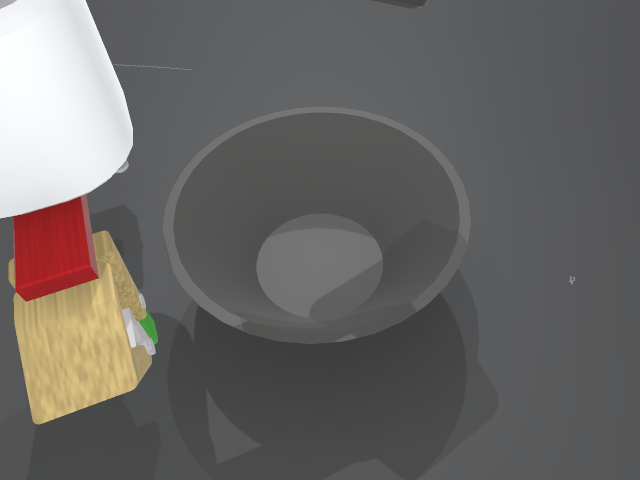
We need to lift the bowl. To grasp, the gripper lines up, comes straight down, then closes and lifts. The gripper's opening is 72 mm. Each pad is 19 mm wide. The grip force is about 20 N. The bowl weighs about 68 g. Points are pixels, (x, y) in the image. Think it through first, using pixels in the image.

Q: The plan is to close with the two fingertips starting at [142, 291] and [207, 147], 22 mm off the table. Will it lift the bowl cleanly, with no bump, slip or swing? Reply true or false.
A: Way in: clear.
The fingers overlap it by 16 mm from their tips.
They meet a corner or a slope.
That's too steep for friction to hold.
Answer: false
